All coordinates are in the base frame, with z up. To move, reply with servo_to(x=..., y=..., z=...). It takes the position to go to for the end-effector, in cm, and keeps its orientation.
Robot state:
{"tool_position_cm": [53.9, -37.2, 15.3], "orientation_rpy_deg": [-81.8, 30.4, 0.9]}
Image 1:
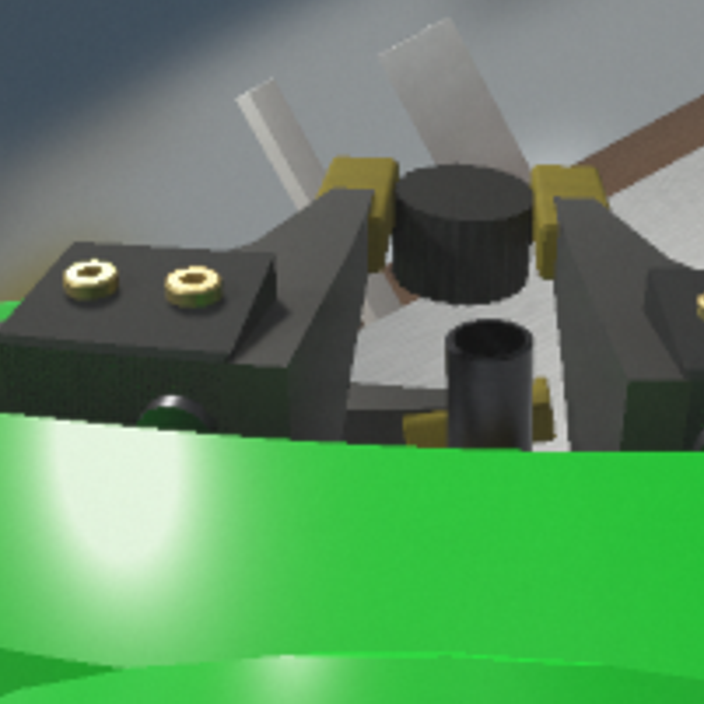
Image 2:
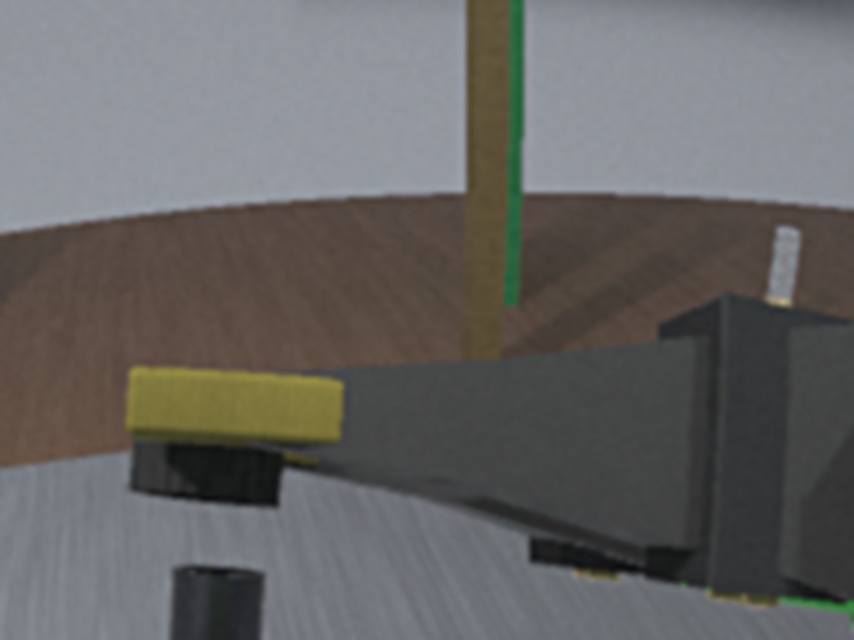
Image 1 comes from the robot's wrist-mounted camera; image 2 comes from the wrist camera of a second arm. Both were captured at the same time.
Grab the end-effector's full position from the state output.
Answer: [53.9, -37.2, 15.3]
